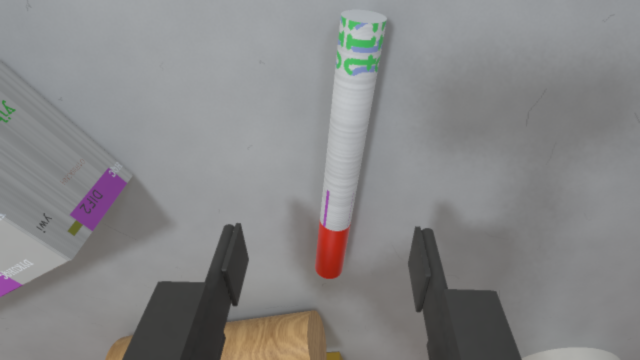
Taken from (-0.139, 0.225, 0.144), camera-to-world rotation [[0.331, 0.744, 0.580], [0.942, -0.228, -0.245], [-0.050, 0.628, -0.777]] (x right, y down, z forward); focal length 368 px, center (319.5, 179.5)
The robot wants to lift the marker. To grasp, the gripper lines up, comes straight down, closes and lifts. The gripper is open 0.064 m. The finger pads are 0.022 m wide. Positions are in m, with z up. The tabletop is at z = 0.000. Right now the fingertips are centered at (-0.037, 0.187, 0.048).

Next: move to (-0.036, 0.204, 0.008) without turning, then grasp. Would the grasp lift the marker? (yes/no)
yes
